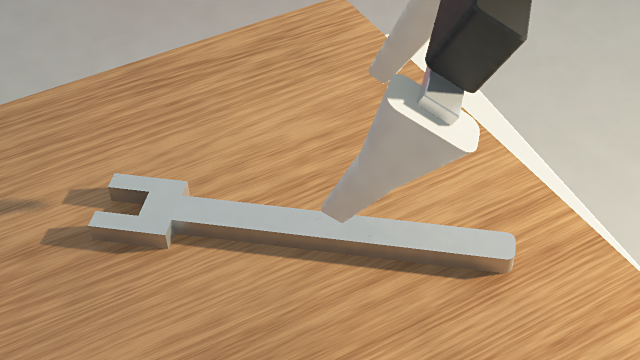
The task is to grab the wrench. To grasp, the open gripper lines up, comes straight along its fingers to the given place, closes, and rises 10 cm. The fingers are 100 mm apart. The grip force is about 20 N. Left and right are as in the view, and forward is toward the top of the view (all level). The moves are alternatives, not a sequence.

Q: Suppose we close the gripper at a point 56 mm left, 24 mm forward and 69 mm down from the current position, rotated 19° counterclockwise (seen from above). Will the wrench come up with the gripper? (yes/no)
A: no

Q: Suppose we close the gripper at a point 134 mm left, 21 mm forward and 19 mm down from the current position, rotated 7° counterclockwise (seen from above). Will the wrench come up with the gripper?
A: No.

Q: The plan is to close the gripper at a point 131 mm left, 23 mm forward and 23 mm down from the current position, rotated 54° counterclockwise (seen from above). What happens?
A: The fingers miss it, and close on air.

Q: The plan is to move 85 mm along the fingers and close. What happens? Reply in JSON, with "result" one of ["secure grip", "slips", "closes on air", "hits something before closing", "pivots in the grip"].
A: {"result": "secure grip"}

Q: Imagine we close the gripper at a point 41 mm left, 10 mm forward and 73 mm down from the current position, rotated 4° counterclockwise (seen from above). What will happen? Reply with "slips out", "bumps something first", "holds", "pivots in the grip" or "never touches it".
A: holds

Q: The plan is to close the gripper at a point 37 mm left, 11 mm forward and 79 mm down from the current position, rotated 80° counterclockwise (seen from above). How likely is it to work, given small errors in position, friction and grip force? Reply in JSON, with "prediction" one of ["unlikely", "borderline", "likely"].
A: {"prediction": "unlikely"}

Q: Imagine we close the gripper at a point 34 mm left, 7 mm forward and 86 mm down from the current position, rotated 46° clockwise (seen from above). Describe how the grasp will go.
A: A finger hits the table on the way in.

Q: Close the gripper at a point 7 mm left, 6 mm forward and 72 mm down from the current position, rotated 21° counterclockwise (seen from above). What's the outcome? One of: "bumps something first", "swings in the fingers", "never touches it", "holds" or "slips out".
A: swings in the fingers
